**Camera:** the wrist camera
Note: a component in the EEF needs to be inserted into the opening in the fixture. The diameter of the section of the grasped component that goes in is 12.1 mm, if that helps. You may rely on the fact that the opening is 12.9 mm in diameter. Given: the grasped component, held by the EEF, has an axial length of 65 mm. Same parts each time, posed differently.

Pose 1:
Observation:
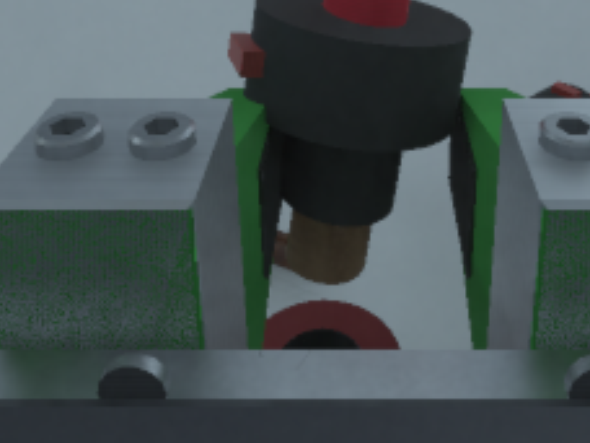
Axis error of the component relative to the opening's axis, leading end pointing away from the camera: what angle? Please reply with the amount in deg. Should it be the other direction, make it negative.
-10
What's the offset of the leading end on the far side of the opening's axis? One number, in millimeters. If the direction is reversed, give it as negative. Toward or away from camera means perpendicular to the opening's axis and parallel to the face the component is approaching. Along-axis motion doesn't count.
6.6
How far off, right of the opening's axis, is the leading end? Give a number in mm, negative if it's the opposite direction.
1.2
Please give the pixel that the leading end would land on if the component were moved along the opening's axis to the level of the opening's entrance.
[326, 327]

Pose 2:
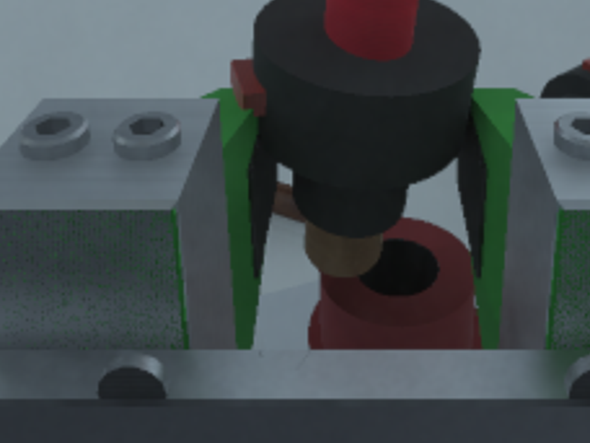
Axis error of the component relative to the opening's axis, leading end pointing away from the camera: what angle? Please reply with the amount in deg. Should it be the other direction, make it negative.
6
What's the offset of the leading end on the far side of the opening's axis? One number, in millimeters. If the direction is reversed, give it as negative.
0.1
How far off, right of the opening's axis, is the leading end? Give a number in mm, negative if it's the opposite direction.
-8.7
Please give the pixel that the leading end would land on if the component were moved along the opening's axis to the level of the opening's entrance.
[342, 265]

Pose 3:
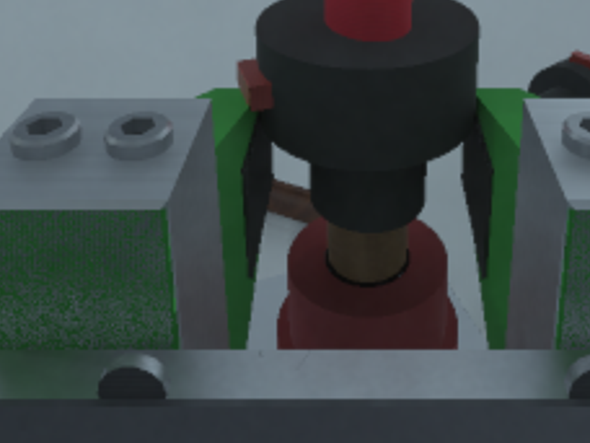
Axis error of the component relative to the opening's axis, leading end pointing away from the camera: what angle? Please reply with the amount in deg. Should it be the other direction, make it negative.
0
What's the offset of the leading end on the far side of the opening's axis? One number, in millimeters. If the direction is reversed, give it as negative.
0.0
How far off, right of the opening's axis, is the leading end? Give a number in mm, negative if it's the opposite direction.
0.0
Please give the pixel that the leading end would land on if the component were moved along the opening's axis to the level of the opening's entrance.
[367, 256]

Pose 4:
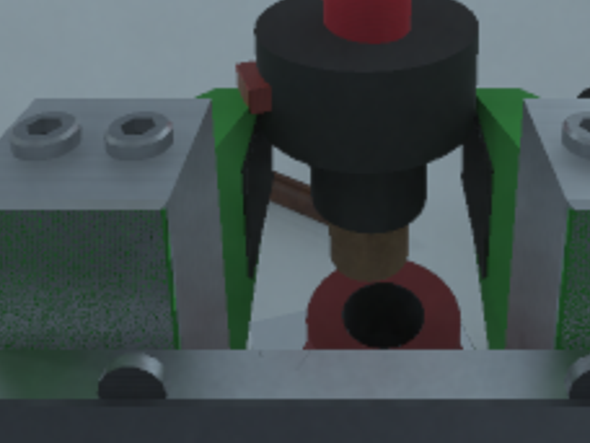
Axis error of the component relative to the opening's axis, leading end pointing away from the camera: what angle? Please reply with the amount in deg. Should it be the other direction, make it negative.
-3
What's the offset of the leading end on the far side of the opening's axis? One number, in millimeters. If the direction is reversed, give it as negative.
0.2
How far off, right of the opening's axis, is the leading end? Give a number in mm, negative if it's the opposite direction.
-2.2
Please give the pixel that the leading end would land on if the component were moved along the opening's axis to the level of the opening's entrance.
[369, 313]

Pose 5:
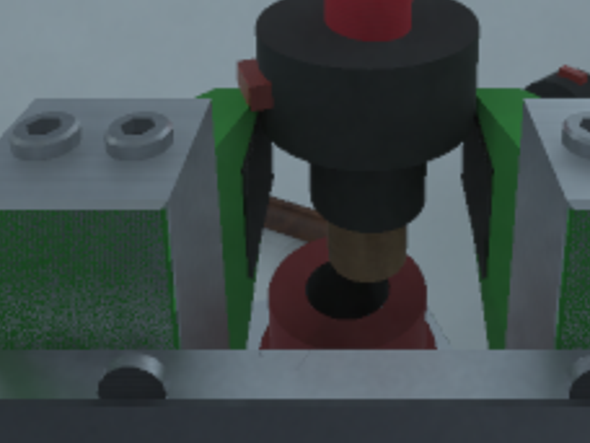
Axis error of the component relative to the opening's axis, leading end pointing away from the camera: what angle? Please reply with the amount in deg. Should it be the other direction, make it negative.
-1
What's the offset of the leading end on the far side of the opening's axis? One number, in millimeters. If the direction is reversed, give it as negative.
0.1
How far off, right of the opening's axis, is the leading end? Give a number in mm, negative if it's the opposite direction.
3.1
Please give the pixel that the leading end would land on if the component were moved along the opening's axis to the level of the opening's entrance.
[367, 286]

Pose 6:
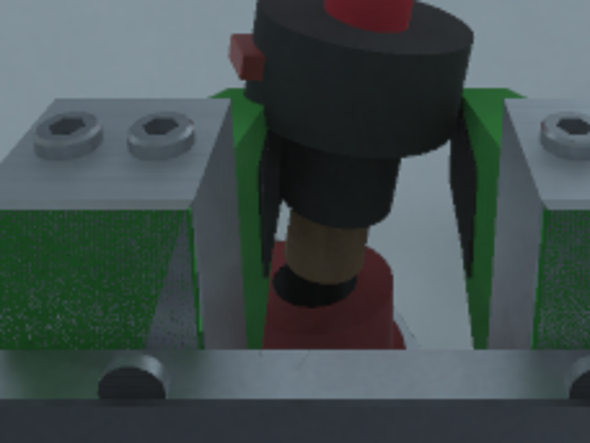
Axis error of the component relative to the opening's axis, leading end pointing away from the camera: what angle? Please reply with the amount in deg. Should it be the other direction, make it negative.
1
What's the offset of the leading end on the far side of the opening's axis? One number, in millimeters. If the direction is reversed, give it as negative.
-2.9
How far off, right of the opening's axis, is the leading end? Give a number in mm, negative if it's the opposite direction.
1.3
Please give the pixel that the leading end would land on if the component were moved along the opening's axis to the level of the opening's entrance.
[323, 291]

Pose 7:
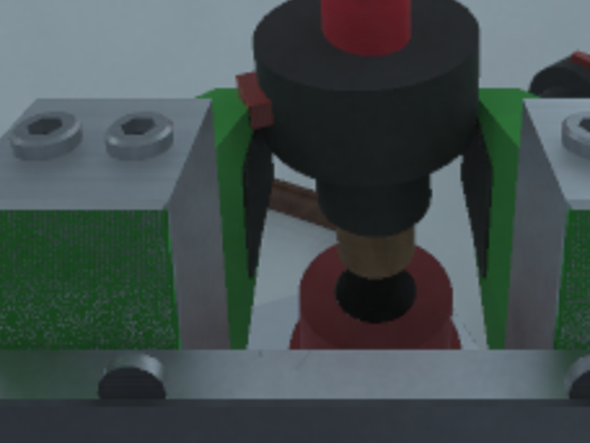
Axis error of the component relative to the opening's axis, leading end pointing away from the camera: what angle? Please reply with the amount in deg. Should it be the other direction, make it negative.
2
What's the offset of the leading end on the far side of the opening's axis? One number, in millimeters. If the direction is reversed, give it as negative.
-0.1
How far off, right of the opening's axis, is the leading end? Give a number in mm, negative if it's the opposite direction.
0.1
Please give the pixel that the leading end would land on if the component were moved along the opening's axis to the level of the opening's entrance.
[376, 290]
